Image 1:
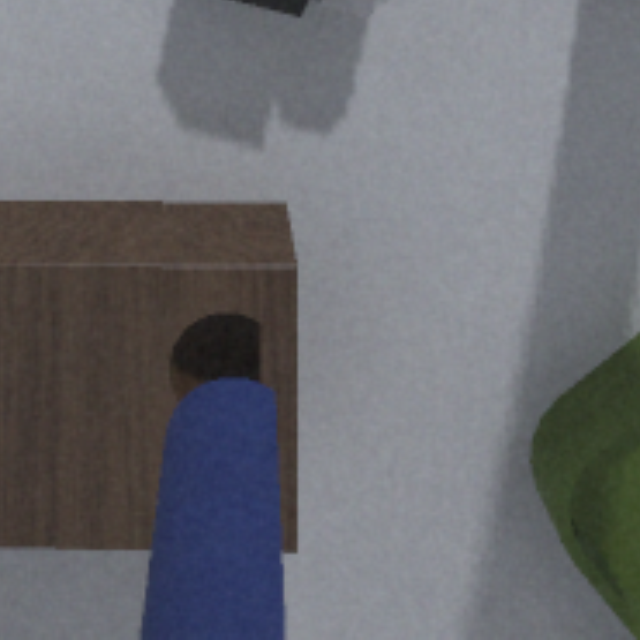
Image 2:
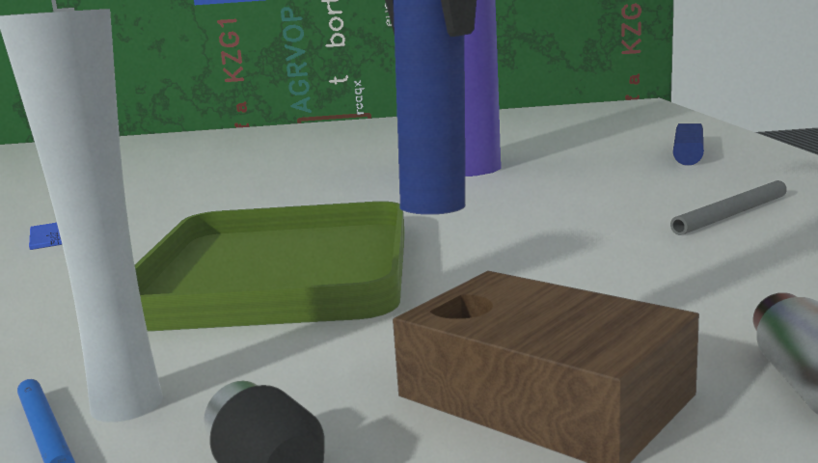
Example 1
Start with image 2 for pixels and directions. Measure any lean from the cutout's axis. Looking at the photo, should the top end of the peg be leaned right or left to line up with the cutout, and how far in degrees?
Left, 2°

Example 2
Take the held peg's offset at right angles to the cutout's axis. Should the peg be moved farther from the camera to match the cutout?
Yes

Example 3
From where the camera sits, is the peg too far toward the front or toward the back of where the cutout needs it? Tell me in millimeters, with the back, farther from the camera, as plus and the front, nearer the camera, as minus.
-7.0 mm

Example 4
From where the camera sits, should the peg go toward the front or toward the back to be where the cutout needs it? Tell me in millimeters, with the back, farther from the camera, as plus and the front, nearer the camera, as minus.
+7.0 mm

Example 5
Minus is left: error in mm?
-6.5 mm

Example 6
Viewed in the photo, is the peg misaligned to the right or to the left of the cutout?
Left

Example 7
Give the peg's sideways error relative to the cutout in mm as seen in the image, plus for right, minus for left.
-6.5 mm
